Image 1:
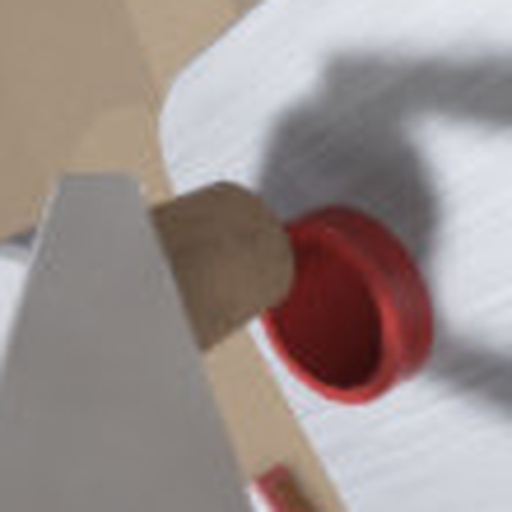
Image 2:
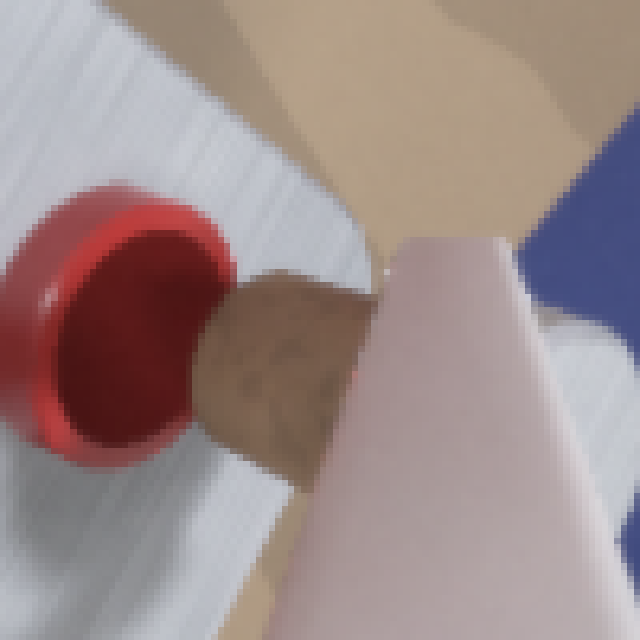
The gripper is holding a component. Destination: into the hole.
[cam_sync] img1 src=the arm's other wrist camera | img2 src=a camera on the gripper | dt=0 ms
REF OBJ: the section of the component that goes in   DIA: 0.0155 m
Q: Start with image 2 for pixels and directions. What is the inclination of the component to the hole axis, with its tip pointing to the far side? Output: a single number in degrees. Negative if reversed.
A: 2

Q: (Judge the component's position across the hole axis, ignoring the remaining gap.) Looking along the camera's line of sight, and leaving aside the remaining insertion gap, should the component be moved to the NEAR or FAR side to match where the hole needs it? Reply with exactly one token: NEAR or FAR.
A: NEAR

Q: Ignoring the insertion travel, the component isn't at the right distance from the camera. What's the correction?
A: Bring it closer to the camera.
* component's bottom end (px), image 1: (240, 244)
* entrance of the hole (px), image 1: (322, 315)
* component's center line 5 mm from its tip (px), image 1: (206, 263)
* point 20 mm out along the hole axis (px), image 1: (176, 393)
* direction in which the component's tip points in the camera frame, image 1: [0.72, -0.36, 0.59]
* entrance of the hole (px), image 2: (142, 339)
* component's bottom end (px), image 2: (262, 361)
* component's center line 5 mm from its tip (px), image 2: (310, 381)
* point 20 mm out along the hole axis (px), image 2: (351, 430)
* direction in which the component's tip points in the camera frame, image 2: [-0.75, -0.27, 0.60]
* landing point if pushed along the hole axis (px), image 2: (241, 352)
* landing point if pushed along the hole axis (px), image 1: (256, 237)

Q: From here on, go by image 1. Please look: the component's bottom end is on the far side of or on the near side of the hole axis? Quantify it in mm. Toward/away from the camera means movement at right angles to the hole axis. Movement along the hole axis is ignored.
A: 4 mm to the far side

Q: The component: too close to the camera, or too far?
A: Too far
